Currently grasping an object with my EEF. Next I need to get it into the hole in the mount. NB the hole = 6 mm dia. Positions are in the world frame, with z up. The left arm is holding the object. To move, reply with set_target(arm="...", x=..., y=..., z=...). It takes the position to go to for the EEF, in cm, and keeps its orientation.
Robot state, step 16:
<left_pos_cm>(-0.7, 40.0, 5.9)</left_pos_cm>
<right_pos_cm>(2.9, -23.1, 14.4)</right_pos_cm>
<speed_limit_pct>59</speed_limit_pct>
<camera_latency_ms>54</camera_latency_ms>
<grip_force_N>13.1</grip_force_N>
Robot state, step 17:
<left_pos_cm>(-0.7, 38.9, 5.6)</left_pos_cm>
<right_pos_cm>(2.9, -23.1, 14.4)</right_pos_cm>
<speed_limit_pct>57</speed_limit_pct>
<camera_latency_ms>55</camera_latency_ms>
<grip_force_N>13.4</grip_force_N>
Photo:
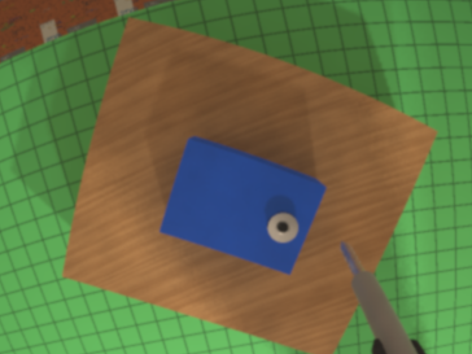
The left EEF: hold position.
set_target(arm="left", x=-0.7, y=38.9, z=5.6)
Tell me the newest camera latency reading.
55 ms
